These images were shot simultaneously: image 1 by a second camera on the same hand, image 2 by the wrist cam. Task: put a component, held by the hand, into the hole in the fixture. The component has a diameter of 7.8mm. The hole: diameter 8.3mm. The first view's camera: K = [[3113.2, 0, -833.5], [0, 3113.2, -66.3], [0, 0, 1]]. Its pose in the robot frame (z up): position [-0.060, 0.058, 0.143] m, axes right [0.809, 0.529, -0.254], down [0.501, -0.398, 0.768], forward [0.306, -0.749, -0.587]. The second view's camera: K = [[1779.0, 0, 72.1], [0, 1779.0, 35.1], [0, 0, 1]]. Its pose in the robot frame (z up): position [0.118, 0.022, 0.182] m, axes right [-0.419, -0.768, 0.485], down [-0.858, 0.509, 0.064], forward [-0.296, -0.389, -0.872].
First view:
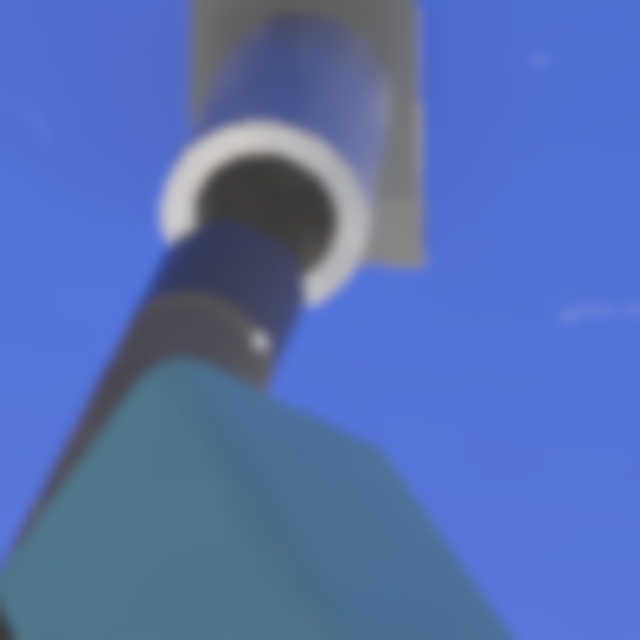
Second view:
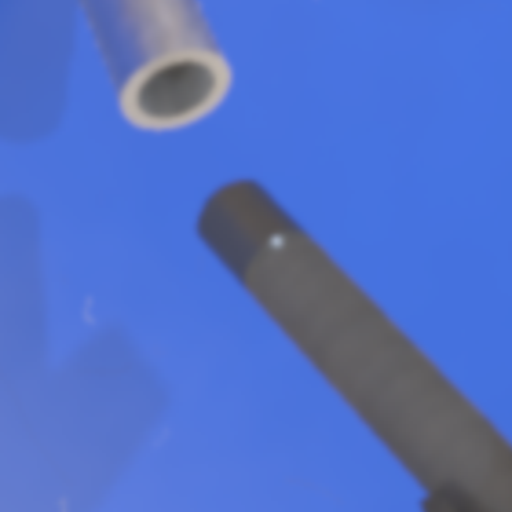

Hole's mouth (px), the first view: [264, 219]
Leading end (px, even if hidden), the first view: [236, 275]
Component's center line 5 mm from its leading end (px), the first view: [214, 320]
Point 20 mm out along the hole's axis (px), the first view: [236, 310]
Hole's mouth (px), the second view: [175, 90]
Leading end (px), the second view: [225, 206]
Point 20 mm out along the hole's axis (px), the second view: [242, 246]
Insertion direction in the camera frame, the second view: [-0.27, -0.70, 0.66]
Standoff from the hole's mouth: 14.7 mm
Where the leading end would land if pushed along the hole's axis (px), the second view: [177, 93]
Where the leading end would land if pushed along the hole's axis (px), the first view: [256, 211]
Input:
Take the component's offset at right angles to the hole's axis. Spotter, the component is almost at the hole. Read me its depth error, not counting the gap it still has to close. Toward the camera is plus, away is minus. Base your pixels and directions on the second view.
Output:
-0.6 mm
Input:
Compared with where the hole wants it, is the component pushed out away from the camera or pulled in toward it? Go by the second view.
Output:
Pushed out
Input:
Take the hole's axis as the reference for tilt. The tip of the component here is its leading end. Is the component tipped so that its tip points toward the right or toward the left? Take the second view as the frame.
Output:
Its tip points toward the left.
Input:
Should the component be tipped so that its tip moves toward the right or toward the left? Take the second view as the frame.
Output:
Its tip should move toward the right.
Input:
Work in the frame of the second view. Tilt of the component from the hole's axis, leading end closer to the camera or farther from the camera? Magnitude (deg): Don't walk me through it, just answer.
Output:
4° farther
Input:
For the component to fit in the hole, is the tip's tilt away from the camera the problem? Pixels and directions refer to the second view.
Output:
Yes
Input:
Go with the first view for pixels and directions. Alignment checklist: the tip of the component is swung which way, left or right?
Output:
right
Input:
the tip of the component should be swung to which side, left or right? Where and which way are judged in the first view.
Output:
left
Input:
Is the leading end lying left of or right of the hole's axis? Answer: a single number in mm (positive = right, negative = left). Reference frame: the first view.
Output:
-0.5
